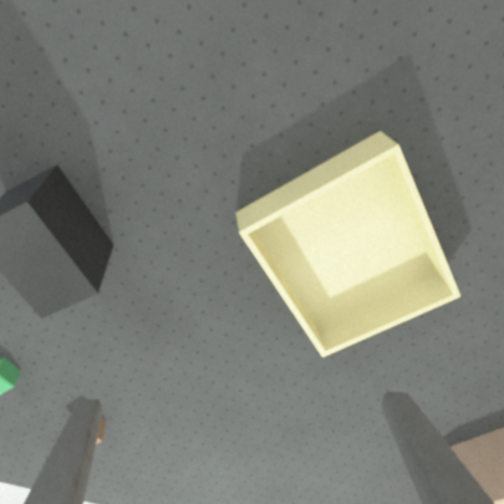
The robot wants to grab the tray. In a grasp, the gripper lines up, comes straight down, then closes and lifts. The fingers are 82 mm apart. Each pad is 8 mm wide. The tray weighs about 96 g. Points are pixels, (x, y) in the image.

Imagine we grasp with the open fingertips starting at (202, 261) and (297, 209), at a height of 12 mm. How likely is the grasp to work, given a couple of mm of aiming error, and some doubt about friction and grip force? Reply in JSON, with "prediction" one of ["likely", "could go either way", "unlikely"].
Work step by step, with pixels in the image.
Way in: clear.
The fingers overlap it by 20 mm from their tips.
Width at the pads: 3 mm
Once gripped, the pads press on it head-on.
Weight: about 96 g
Center of mass: (346, 250), 77 mm horizontally from the middle of where it's gripped
The pads can hold that.
Answer: {"prediction": "likely"}
